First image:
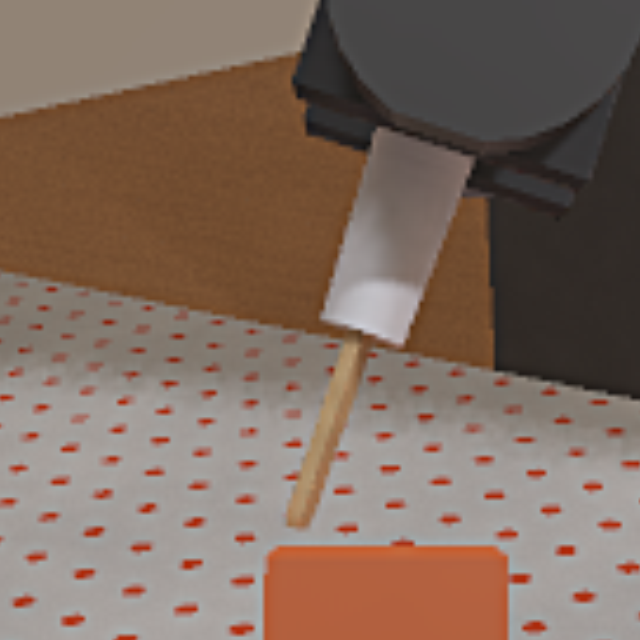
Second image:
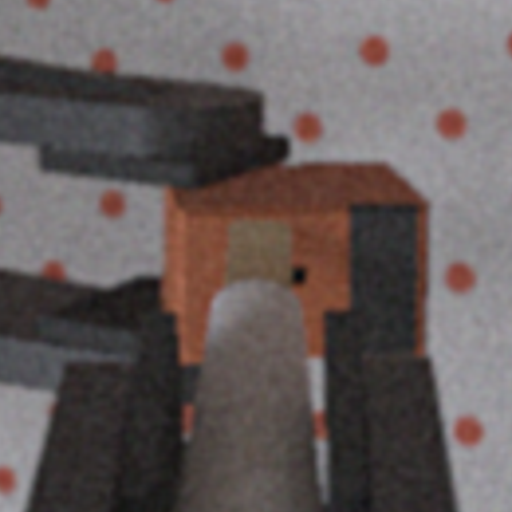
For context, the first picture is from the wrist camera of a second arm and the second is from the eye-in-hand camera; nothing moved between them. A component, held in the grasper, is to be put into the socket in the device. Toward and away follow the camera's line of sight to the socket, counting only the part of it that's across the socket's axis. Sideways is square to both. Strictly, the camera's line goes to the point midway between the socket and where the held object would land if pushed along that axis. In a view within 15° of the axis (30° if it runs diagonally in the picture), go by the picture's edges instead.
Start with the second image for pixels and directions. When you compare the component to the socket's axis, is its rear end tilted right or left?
left
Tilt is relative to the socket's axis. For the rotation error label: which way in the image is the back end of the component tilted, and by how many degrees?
Left, 15.1°
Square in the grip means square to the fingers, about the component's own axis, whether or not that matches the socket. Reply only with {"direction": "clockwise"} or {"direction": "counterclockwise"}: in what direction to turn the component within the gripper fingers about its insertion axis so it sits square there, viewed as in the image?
{"direction": "counterclockwise"}
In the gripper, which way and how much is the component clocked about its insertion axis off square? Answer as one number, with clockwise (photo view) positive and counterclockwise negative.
6.2°
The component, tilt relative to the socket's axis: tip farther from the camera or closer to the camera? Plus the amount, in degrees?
closer, 13.1 degrees
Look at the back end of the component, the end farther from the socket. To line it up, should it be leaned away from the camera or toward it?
Toward it
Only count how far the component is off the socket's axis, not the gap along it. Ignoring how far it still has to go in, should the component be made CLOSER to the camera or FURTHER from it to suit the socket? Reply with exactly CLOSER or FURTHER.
FURTHER
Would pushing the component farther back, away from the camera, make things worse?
No
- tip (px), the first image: (296, 526)
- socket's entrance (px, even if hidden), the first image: (379, 556)
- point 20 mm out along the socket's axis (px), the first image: (382, 166)
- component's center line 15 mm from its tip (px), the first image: (394, 236)
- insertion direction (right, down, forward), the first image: [0.00, 0.98, -0.22]
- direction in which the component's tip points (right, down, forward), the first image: [-0.32, 0.95, -0.08]
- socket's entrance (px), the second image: (273, 276)
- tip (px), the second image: (260, 224)
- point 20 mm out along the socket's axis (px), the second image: (319, 368)
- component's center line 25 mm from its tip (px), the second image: (251, 471)
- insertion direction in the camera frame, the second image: [-0.17, -0.09, 0.98]
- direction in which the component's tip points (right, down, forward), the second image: [-0.02, -0.40, 0.92]
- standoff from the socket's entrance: 1.4 mm
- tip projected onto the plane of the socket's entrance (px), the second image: (258, 220)
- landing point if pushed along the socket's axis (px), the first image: (296, 554)
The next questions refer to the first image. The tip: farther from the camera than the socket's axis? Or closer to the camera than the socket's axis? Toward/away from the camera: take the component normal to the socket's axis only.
closer
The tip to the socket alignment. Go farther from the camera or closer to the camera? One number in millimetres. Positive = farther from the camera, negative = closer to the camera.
0.8
